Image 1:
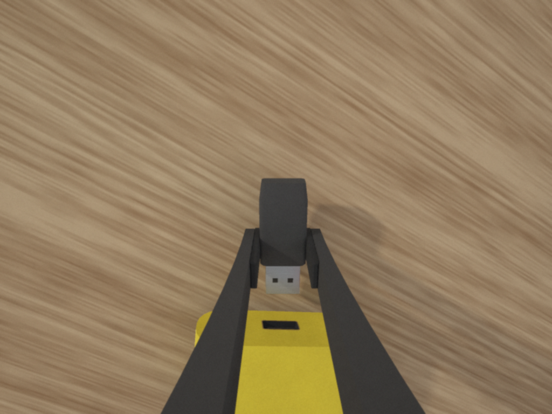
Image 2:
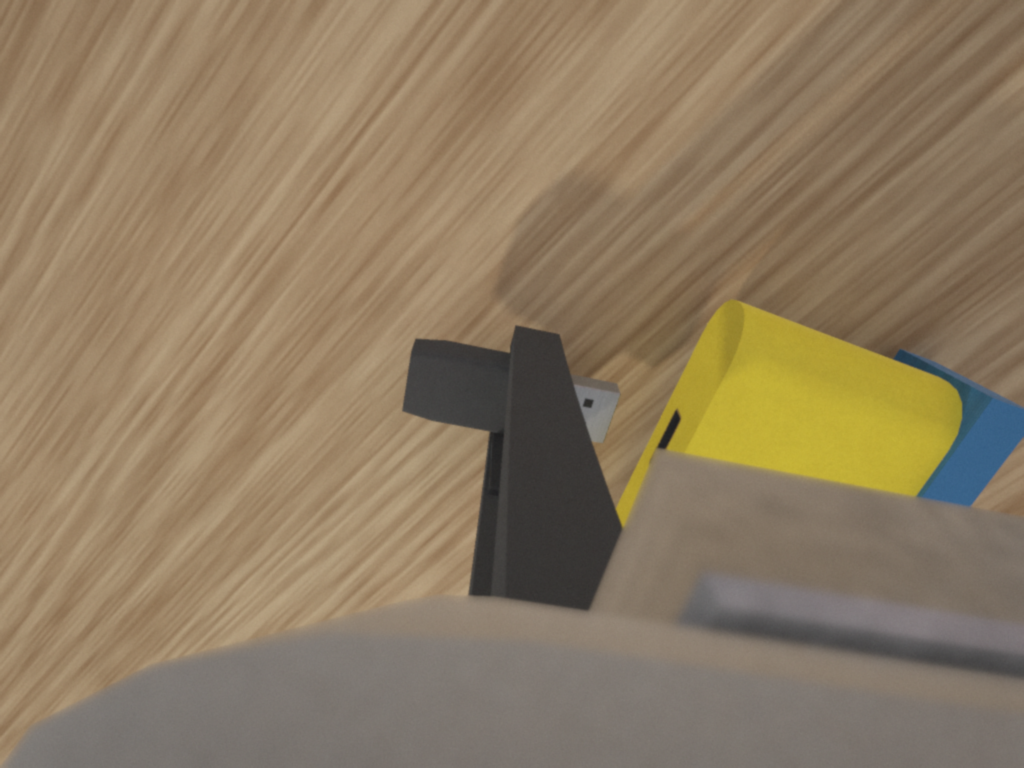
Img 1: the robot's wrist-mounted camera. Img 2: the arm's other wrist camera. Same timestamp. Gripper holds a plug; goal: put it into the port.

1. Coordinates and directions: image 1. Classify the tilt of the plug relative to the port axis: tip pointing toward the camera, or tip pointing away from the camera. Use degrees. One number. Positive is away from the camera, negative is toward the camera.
8.7
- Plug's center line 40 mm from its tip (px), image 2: x=413, y=375
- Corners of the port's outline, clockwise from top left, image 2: x=676, y=409, x=681, y=419, x=652, y=475, x=649, y=462
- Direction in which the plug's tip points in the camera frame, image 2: [0.98, 0.19, 0.10]
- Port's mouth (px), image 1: x=280, y=325

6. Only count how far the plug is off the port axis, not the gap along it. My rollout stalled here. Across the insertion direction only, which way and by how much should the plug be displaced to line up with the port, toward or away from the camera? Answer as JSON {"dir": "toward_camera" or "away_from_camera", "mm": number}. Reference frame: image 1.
{"dir": "toward_camera", "mm": 4.1}

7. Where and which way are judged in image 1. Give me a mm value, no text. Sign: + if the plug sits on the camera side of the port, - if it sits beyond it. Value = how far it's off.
-4.1
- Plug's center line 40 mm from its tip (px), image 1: x=283, y=183
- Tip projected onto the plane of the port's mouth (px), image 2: x=661, y=432
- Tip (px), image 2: x=610, y=413
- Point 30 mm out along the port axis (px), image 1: x=290, y=244
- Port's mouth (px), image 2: x=664, y=441
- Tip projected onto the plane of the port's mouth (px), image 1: x=279, y=318

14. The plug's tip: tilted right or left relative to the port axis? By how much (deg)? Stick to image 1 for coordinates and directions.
Right, 5.6 degrees

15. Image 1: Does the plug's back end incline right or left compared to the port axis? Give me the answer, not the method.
Left

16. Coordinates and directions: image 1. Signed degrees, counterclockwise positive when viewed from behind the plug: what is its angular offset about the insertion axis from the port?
-7.3

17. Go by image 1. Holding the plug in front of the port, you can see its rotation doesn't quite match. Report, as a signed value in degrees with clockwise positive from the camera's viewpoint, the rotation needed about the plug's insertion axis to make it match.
-7.3 degrees
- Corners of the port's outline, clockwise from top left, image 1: x=262, y=320, x=296, y=321, x=299, y=329, x=263, y=328
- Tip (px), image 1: x=282, y=290
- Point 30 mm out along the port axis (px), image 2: x=520, y=388

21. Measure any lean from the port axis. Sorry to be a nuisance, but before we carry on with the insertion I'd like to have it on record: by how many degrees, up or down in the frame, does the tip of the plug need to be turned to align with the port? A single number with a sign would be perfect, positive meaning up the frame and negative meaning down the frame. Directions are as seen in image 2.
-9.3°

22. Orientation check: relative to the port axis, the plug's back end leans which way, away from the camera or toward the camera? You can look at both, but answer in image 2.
Toward
